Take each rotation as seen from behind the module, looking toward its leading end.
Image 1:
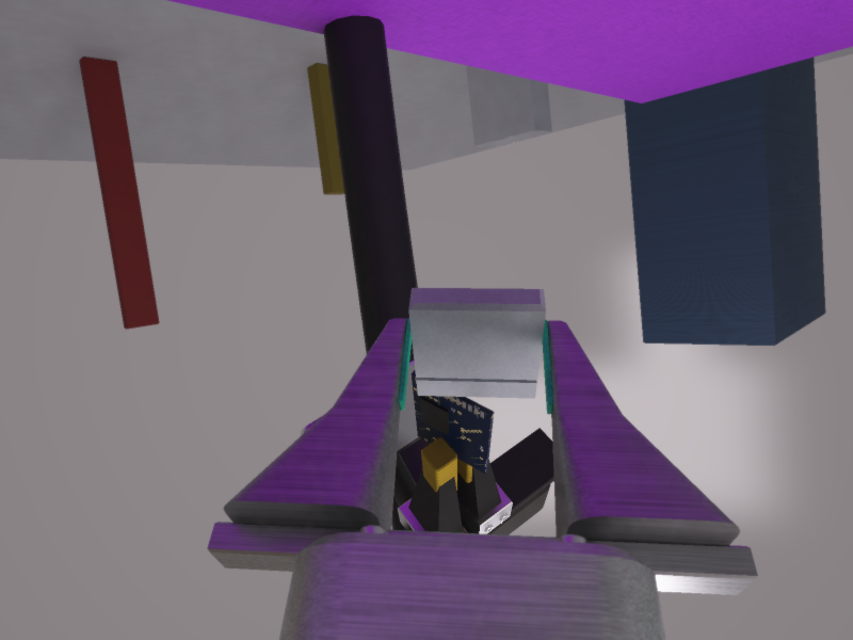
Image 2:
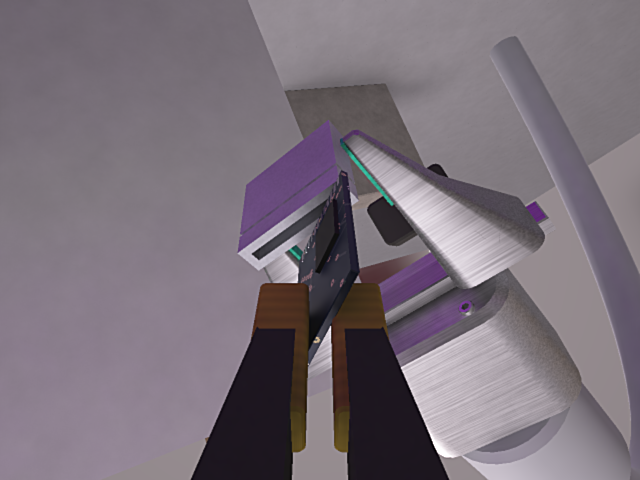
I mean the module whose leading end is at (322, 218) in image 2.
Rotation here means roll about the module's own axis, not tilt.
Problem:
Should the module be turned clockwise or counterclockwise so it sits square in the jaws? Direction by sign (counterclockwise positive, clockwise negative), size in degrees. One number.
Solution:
22
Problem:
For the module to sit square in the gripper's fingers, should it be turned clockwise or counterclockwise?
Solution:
counterclockwise
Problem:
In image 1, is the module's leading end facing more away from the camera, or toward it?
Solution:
toward
